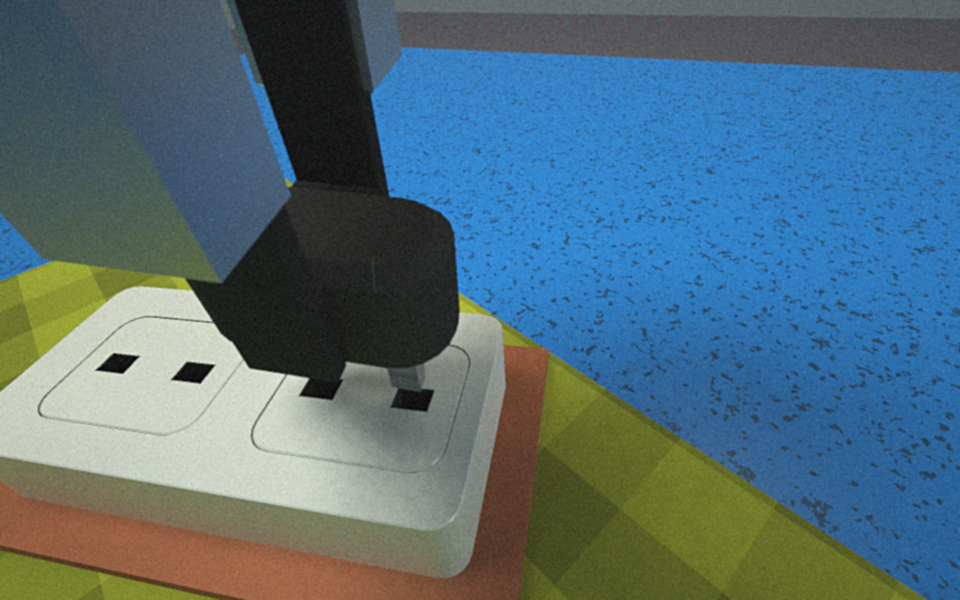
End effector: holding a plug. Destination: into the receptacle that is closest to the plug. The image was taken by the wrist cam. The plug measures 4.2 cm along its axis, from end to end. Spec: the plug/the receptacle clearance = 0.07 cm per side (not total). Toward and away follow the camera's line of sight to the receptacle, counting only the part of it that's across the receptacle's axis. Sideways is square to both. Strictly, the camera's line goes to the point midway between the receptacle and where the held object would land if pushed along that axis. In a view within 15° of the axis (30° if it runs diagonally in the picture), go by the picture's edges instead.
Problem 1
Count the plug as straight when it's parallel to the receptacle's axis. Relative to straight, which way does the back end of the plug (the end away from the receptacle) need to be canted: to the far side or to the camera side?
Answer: Far side
